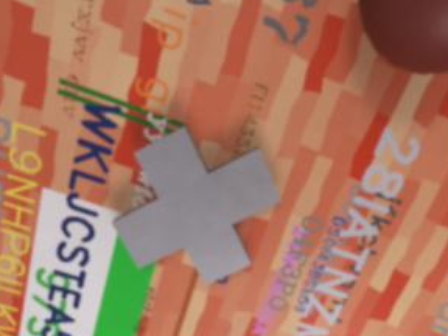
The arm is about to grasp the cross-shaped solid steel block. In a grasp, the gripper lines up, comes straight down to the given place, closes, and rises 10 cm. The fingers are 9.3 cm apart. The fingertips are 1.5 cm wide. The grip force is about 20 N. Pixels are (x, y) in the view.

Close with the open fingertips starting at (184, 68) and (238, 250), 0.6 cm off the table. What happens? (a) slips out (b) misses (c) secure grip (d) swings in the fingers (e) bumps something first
e
